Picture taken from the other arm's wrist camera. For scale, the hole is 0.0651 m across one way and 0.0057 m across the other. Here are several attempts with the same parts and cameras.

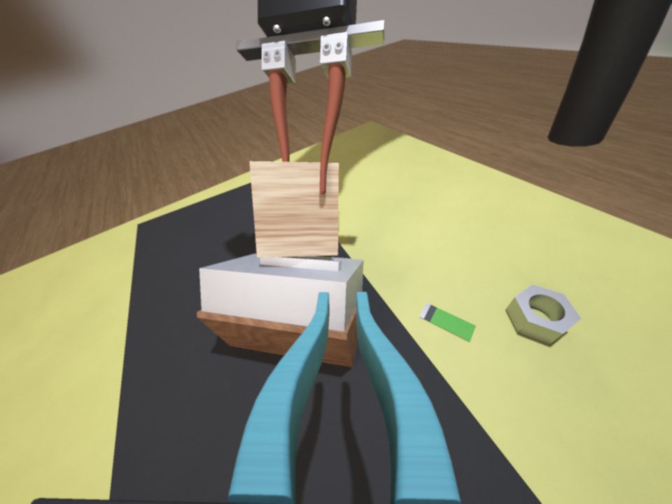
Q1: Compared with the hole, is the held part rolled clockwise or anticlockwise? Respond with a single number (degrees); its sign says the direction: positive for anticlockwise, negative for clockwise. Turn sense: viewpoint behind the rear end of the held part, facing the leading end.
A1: 21
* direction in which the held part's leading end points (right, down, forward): [-0.01, 0.97, 0.26]

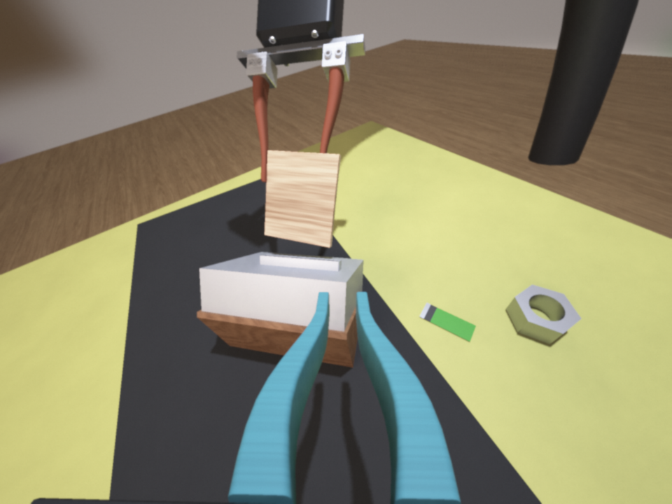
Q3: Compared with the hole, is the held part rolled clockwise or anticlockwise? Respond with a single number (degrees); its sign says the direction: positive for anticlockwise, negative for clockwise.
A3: -8
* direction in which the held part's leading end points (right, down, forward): [-0.11, 0.96, 0.24]

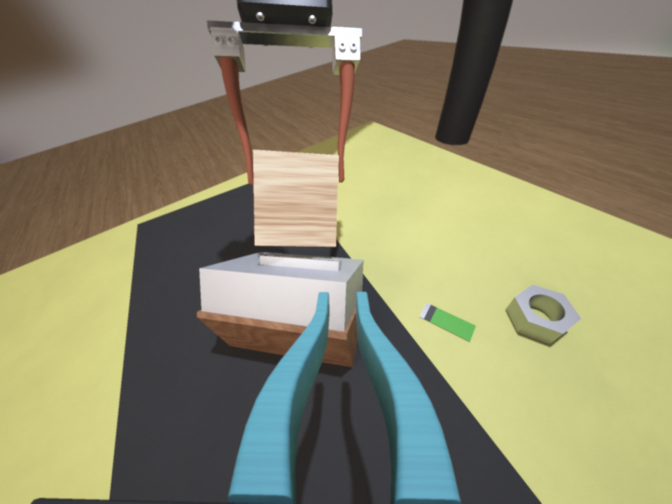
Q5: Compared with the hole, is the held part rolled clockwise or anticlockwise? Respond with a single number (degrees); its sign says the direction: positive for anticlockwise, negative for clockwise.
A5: 21
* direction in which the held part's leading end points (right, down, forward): [-0.03, 0.99, 0.15]

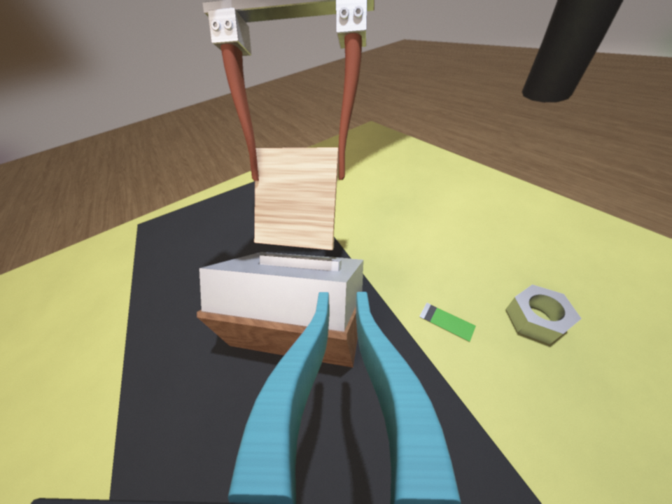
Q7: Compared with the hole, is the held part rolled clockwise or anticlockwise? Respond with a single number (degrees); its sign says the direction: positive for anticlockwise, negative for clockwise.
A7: -1
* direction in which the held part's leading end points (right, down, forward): [-0.06, 0.99, 0.15]

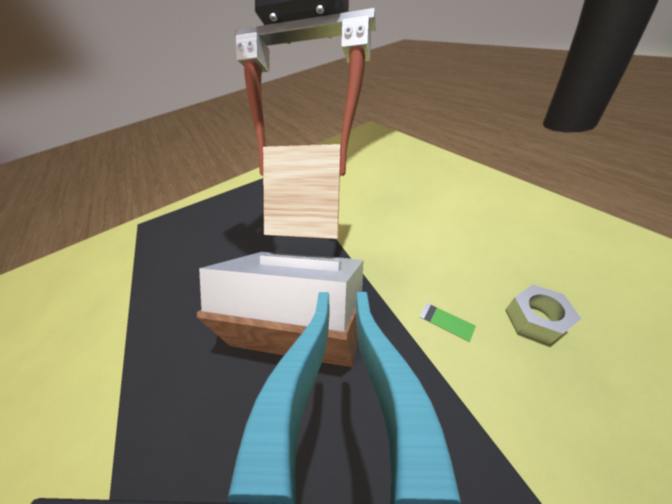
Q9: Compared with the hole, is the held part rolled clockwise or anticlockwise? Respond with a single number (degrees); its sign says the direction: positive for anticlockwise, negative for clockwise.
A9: 0
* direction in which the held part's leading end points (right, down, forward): [-0.03, 0.99, 0.15]

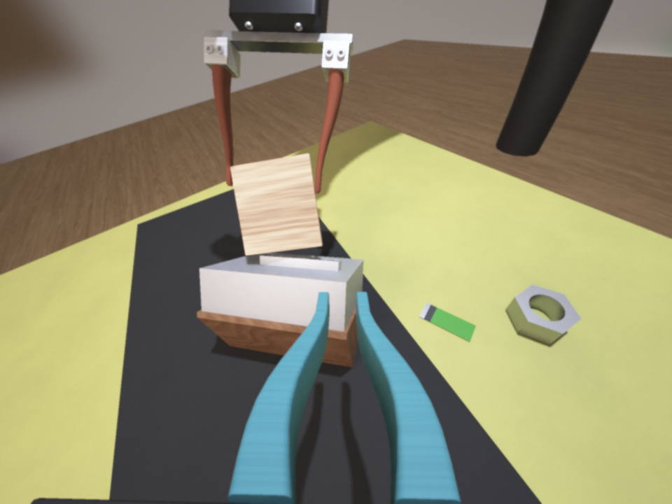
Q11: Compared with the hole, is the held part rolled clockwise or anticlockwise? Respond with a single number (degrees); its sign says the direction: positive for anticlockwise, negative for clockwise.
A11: 8
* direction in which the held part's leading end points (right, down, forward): [0.13, 0.98, 0.11]

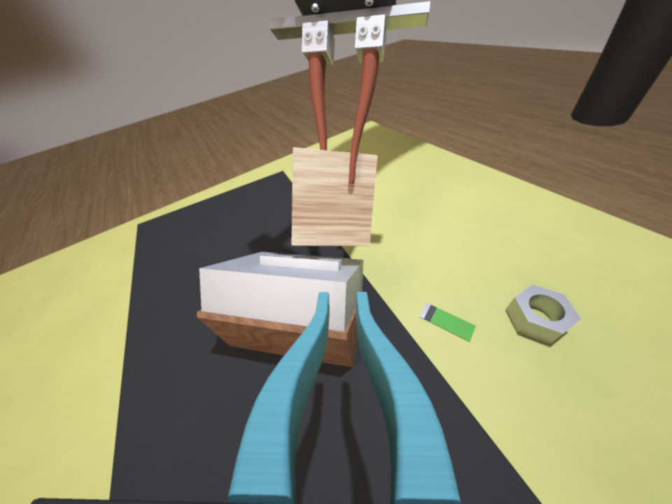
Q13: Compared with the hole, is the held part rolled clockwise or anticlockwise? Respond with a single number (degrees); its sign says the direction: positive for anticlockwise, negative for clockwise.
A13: 26
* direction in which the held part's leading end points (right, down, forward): [-0.05, 0.97, 0.23]

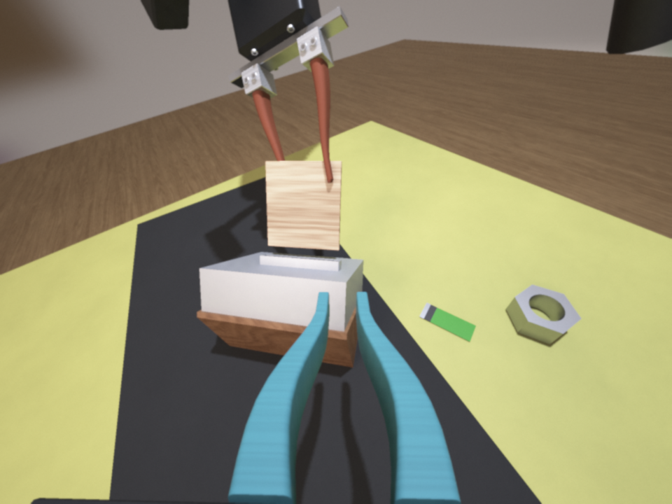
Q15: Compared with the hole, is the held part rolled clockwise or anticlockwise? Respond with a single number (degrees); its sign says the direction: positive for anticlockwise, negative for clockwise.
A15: 2
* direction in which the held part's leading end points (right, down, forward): [-0.03, 0.98, 0.21]
